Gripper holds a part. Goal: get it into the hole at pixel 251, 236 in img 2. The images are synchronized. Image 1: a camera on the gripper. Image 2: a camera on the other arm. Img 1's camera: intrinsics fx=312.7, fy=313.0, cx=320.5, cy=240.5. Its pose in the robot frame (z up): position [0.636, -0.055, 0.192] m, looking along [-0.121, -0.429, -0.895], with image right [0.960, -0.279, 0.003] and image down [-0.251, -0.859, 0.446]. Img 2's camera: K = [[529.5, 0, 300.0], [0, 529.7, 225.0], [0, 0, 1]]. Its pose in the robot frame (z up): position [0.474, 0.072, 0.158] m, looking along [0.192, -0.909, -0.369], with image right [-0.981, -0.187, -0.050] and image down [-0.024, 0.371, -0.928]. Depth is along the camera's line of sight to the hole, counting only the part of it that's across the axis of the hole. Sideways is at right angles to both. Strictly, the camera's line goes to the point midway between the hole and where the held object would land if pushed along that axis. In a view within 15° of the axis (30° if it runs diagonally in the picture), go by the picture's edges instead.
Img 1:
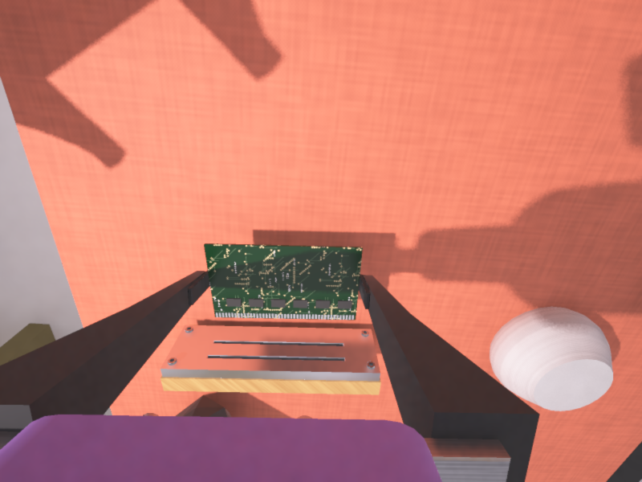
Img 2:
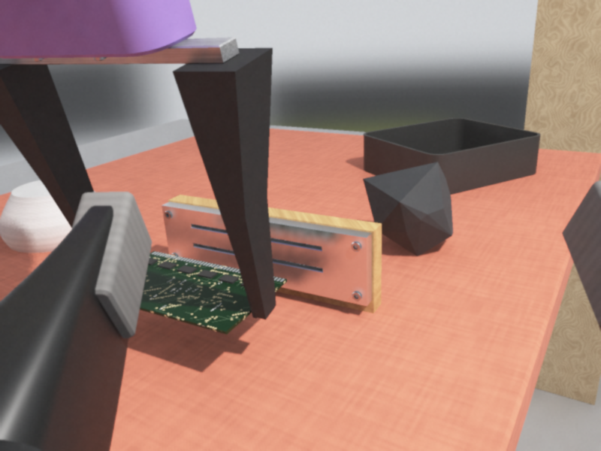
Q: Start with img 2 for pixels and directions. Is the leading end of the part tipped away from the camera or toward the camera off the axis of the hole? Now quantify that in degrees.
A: away, 0.1°
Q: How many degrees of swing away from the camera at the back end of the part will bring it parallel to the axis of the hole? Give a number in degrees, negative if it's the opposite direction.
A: 0.1
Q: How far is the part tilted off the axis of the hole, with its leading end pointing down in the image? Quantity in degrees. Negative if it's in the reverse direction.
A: -0.3
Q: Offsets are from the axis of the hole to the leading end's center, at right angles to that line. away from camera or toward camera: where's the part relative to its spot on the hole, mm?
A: away from camera, 9 mm
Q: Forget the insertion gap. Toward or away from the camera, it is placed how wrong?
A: Too far away from the camera
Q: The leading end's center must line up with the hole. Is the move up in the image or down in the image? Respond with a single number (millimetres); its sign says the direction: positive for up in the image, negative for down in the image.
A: 2
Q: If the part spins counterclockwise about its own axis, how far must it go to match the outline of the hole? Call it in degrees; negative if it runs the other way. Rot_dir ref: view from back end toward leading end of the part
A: 0.0
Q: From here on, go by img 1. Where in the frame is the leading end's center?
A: (285, 318)
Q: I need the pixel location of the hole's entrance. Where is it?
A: (276, 357)
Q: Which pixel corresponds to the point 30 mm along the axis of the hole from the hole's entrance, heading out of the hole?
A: (274, 323)
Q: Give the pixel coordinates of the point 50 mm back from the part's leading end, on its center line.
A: (283, 250)
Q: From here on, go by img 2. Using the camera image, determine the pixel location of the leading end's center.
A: (215, 265)
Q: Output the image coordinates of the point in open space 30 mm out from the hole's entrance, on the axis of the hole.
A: (221, 256)
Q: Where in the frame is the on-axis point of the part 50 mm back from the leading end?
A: (153, 307)
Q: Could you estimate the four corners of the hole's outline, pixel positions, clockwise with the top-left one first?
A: (193, 224), (318, 246), (318, 249), (193, 227)
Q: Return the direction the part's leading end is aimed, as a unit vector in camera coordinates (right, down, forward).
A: [0.48, -0.35, 0.81]
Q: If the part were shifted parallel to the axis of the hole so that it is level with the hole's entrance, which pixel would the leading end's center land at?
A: (244, 246)
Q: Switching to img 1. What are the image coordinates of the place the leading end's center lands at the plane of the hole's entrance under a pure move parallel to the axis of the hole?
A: (286, 349)
